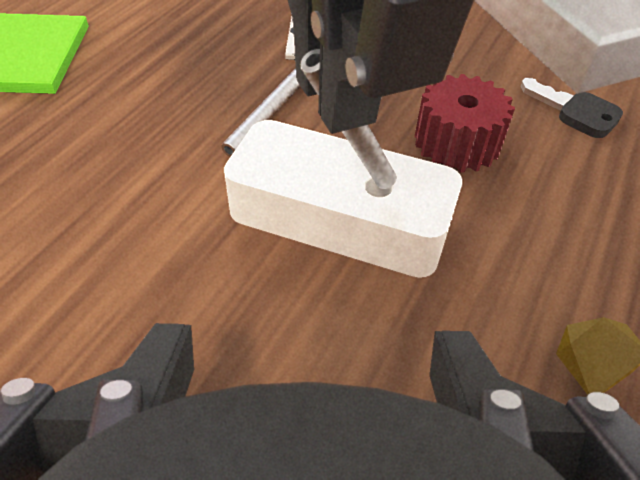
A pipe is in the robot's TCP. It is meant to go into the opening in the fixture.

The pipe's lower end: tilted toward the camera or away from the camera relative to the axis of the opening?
Away
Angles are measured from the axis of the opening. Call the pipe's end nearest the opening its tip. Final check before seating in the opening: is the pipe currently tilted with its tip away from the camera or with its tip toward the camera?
It is tilted with its tip 16° away from the camera.
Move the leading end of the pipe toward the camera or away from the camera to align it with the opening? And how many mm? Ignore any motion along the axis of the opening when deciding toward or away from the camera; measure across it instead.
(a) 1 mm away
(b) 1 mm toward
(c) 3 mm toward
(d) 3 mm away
d
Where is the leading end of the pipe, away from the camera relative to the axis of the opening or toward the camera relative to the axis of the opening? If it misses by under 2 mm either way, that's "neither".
Toward
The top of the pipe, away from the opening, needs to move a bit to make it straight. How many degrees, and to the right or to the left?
23° to the right
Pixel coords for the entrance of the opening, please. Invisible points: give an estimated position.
x=378, y=186
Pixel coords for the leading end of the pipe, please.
x=386, y=179
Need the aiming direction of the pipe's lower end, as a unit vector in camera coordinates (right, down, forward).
[0.40, 0.42, 0.81]
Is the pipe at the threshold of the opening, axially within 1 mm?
No
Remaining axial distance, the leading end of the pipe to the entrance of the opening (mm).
6 mm
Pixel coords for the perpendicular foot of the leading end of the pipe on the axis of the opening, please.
x=381, y=172
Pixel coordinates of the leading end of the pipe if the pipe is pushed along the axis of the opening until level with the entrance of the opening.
x=383, y=194
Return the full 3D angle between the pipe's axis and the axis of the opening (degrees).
28
